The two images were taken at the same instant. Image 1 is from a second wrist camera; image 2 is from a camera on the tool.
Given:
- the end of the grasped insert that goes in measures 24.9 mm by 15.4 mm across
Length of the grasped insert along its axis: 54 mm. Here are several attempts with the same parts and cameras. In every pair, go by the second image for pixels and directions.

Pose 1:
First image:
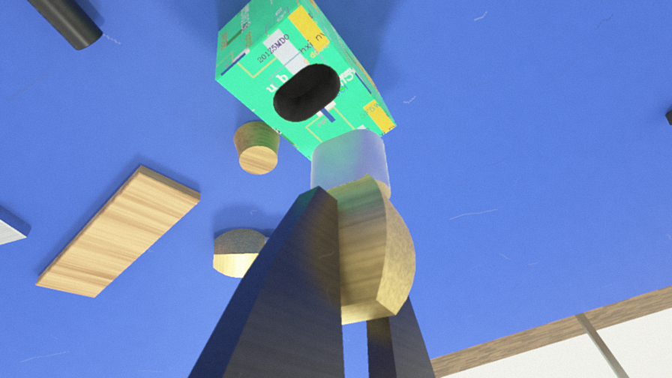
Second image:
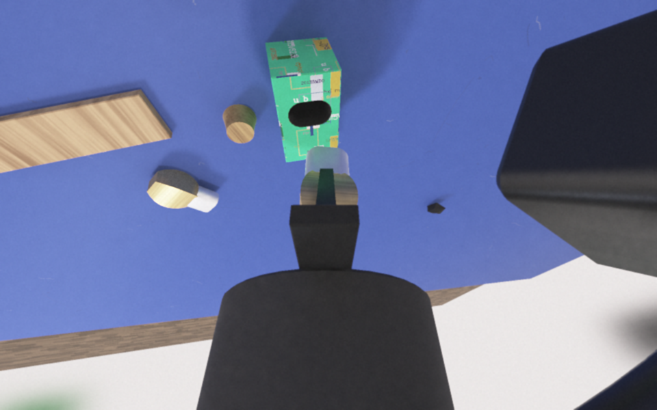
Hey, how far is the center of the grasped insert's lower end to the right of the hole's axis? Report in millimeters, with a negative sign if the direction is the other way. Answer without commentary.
3.0
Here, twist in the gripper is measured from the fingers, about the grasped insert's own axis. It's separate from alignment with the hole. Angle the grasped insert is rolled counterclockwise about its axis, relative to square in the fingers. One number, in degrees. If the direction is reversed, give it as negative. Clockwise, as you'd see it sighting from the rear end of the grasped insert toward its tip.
-7
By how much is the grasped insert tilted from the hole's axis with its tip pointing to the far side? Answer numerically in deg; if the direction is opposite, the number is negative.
3
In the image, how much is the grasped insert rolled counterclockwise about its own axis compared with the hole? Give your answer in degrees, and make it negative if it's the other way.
-7
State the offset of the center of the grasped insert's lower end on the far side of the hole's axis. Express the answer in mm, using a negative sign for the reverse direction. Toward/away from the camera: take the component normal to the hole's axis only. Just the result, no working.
9.6
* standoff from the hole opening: 29.7 mm

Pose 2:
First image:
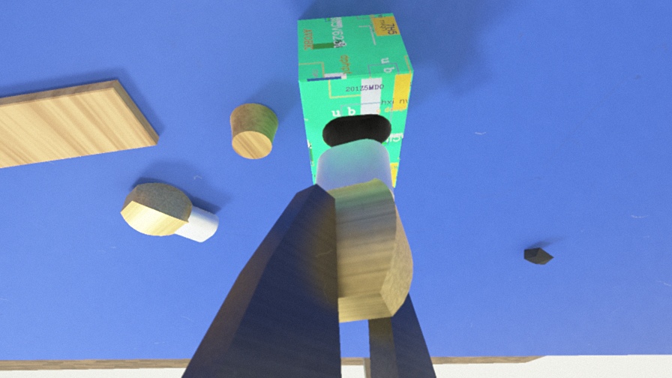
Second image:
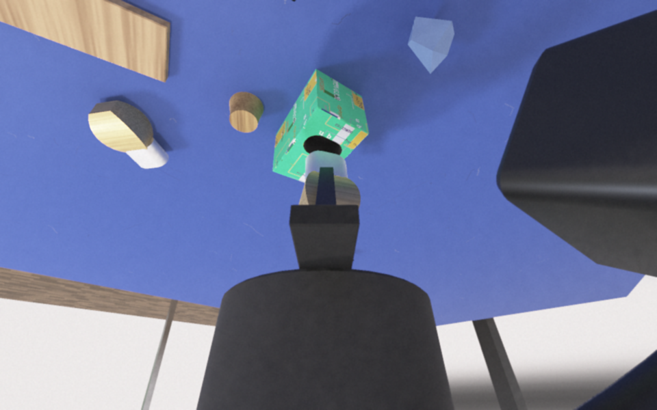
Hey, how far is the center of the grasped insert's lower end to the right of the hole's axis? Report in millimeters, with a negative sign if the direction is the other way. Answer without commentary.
1.4
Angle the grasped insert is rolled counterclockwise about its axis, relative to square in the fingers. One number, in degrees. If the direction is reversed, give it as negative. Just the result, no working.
-16
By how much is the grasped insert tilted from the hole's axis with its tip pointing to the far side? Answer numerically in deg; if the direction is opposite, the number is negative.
9
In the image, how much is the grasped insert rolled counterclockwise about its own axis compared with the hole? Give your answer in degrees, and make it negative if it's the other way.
17
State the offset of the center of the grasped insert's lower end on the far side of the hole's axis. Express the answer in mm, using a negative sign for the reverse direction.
-8.8
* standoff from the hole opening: 21.5 mm

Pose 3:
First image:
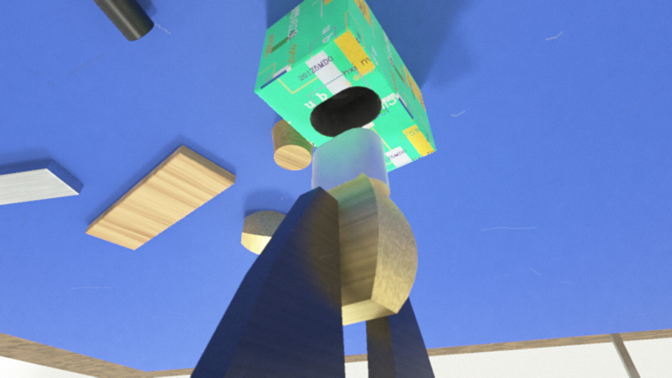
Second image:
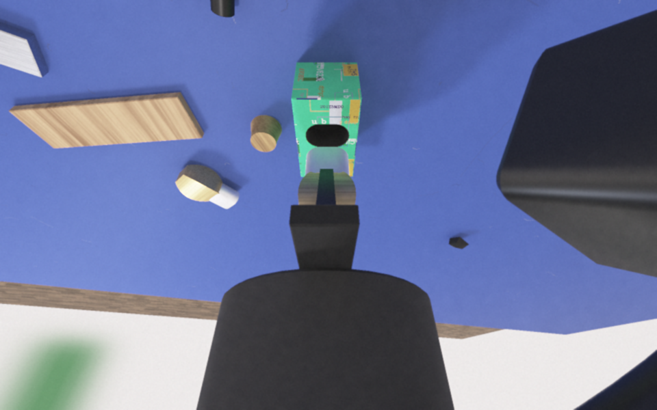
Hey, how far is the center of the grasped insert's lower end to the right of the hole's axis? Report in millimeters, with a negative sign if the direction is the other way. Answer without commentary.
0.0
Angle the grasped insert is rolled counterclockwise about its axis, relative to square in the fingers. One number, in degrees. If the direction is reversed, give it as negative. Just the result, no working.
0
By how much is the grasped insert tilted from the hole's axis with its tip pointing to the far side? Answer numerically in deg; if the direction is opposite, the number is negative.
0
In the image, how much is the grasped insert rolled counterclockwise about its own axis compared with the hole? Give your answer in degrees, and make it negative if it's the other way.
0
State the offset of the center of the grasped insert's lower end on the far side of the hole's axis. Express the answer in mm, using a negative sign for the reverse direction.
0.0
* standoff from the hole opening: 18.4 mm

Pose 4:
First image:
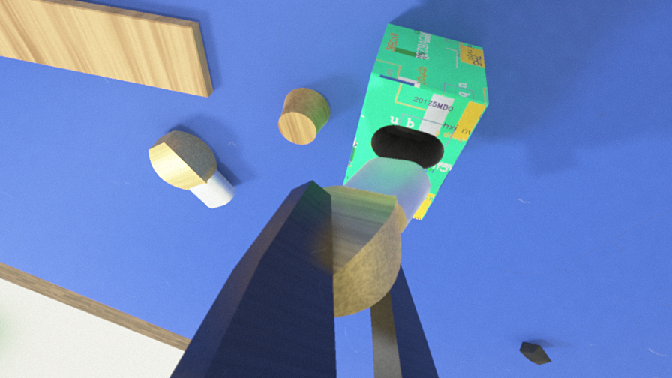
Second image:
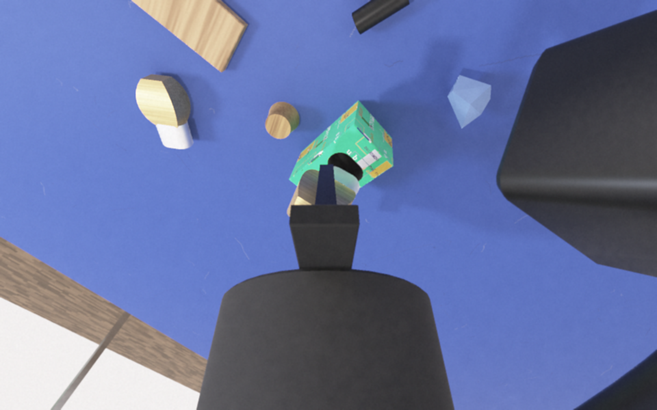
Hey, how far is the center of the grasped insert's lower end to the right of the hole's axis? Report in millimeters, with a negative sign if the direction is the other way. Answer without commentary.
-1.0
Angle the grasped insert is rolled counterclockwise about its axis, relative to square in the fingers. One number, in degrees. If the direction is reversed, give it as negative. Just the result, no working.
-14
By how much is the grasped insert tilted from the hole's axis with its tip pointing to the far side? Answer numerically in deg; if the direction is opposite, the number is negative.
16
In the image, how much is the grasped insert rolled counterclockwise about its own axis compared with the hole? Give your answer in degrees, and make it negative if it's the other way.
24
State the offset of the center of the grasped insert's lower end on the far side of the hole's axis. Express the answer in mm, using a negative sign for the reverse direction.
-2.3
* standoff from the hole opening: 18.5 mm

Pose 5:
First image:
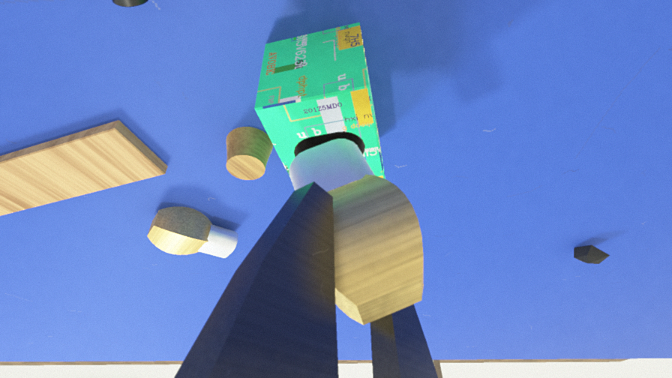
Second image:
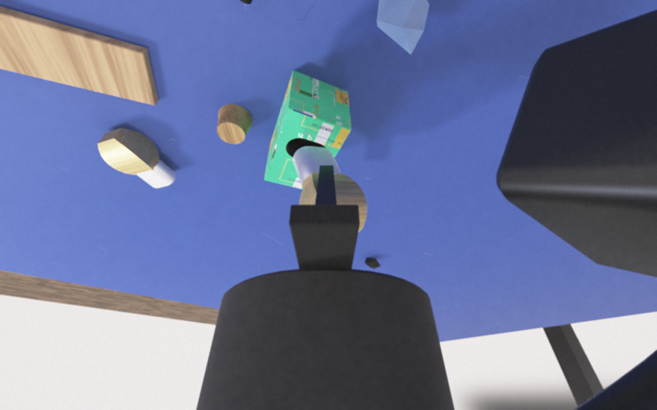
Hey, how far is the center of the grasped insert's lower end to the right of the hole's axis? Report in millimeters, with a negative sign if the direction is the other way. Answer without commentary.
3.5
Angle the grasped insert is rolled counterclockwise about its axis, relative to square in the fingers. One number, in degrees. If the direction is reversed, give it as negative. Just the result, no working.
-24
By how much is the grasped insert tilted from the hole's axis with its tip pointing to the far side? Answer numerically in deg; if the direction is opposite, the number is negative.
-3
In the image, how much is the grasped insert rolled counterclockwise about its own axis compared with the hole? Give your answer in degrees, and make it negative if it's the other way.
-2
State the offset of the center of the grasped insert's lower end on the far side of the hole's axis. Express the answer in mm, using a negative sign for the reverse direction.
-10.2
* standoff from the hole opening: 14.8 mm

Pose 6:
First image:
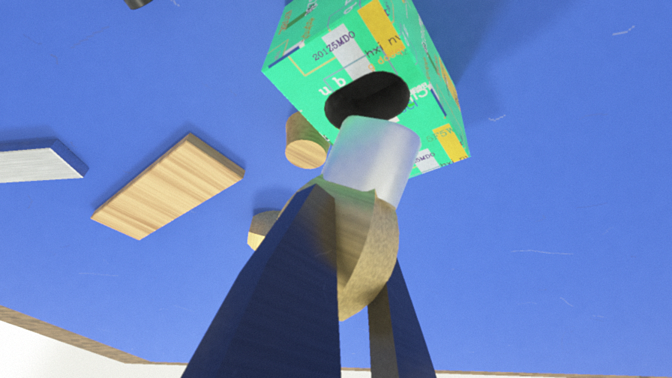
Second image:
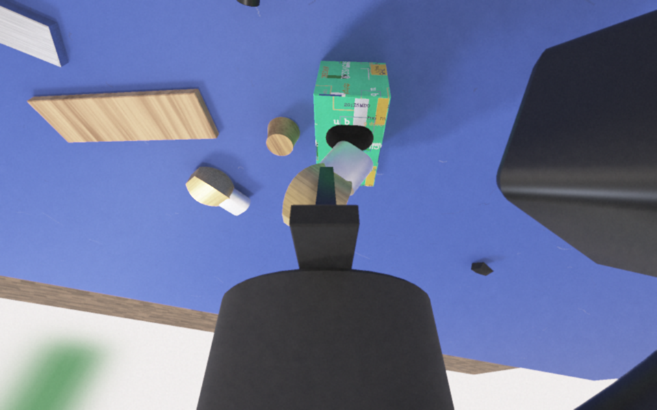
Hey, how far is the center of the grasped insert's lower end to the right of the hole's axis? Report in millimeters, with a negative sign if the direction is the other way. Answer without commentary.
3.6
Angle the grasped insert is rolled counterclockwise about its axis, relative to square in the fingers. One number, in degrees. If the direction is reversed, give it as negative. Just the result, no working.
-12
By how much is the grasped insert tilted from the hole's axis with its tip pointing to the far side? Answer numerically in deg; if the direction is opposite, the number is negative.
-11
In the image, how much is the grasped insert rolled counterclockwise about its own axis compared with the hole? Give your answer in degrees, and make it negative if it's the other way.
-11
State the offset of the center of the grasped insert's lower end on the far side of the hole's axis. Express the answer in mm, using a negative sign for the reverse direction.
3.8
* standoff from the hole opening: 10.7 mm
